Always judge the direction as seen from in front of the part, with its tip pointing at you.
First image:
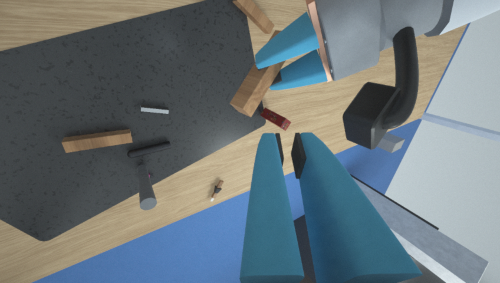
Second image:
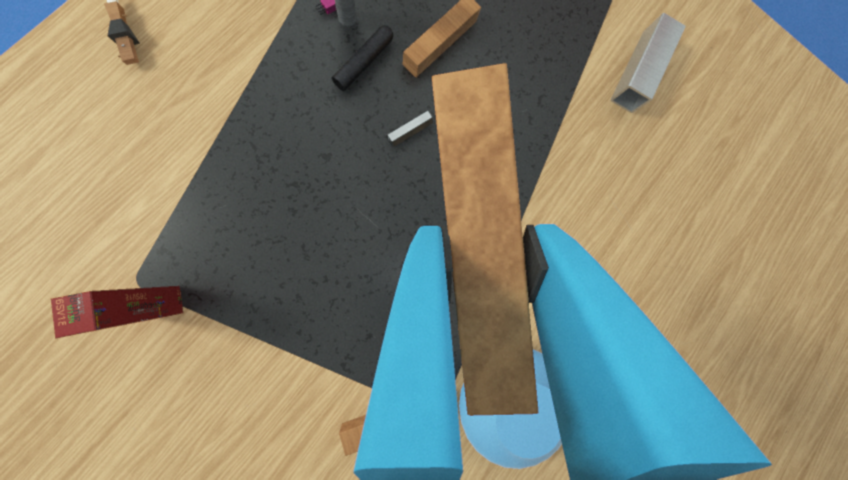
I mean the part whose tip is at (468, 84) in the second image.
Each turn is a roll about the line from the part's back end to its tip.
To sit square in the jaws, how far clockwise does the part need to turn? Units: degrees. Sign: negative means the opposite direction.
-7.3
